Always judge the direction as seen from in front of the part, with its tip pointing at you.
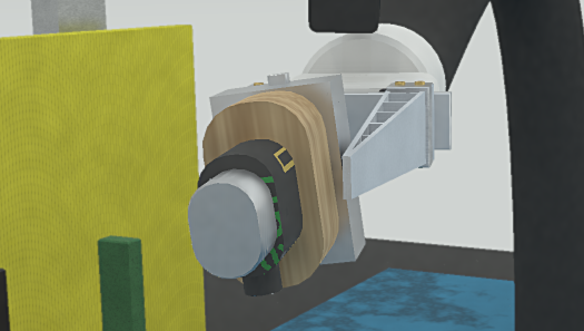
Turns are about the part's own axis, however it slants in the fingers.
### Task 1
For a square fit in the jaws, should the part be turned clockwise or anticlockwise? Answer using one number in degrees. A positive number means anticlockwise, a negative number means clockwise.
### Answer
-7
